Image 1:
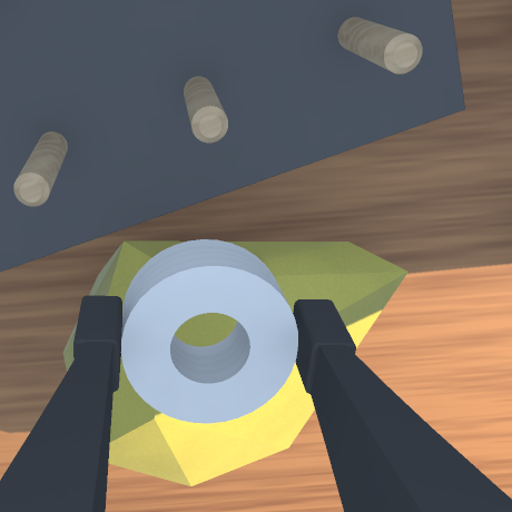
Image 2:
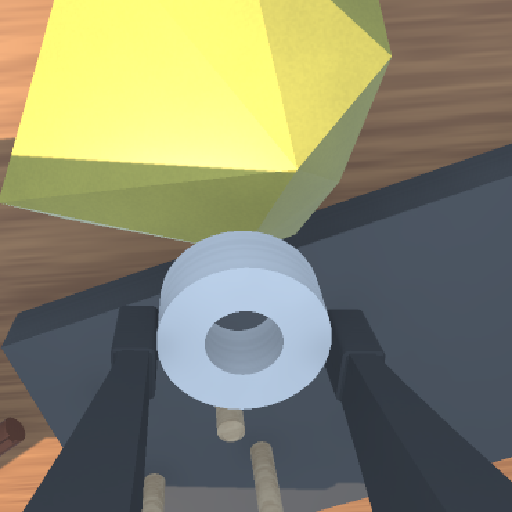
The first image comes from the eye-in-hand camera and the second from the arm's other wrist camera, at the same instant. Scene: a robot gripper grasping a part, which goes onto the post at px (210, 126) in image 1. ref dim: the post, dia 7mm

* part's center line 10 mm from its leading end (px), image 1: (207, 336)
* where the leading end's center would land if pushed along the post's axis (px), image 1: (201, 308)
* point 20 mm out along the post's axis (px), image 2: (237, 494)
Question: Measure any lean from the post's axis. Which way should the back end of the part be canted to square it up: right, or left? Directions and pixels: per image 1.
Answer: It should be canted left.
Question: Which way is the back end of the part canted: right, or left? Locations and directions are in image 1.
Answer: It's canted right.
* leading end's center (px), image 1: (202, 314)
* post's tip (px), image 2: (231, 435)
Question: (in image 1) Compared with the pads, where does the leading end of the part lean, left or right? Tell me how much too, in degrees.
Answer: 1° left
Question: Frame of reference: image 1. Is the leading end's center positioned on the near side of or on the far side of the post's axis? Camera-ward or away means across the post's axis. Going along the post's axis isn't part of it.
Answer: far side
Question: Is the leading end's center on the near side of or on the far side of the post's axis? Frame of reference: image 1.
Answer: far side
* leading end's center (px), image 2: (239, 301)
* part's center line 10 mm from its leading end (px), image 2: (242, 328)
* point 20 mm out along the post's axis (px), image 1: (221, 156)
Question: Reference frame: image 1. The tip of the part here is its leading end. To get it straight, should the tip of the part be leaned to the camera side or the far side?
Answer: Lean it 4° to the camera side.
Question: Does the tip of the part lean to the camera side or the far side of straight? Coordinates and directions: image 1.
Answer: It leans to the far side, by 4°.
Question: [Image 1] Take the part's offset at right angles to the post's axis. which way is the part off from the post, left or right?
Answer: left
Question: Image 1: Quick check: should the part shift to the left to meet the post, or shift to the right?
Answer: It should shift to the right.
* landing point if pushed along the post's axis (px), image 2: (238, 295)
